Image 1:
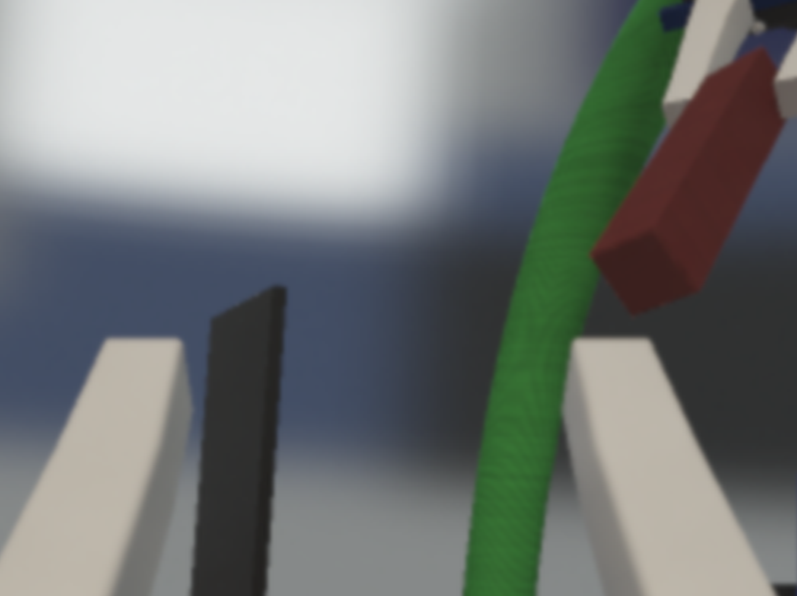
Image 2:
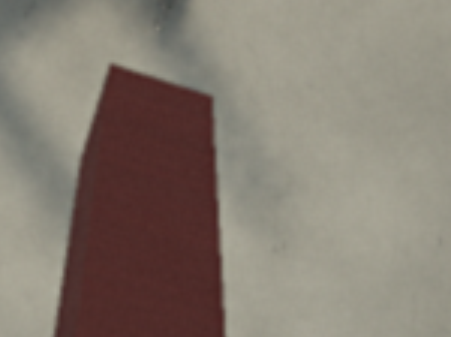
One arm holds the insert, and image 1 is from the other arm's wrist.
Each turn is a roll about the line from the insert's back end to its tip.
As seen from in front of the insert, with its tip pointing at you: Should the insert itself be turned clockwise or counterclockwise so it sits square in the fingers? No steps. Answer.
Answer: clockwise
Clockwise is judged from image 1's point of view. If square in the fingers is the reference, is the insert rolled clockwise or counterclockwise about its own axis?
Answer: counterclockwise
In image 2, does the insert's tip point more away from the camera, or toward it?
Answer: away
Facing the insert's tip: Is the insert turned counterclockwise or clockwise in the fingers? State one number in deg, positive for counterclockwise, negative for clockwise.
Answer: 17
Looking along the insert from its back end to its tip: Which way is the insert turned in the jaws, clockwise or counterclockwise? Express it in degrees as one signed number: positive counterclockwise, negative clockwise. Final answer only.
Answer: -17
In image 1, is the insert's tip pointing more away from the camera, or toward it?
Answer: toward
